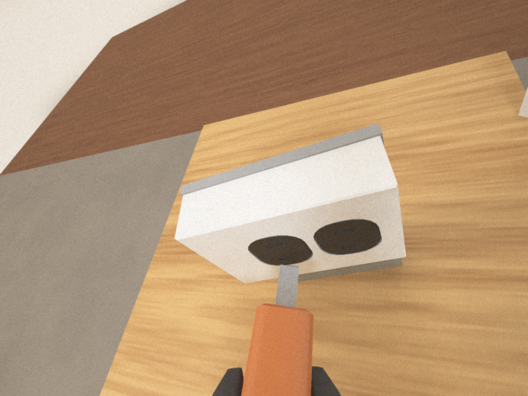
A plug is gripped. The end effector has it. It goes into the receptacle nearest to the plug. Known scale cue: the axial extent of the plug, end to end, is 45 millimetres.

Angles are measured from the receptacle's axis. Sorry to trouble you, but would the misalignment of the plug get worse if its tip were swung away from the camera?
Yes

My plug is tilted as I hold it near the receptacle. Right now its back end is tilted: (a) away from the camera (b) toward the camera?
b

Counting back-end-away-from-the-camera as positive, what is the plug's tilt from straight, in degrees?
-6 degrees

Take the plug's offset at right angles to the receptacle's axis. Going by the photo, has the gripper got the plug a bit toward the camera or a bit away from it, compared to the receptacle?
A bit toward the camera, 2.4 mm.

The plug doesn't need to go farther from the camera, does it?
Yes, it does.

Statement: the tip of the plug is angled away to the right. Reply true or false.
true

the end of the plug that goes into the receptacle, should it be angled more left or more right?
left

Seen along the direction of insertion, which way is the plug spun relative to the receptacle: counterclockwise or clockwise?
It's spun clockwise.

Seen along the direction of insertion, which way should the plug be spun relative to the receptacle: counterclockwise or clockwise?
It should be spun counterclockwise.

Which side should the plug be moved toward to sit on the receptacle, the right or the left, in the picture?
left
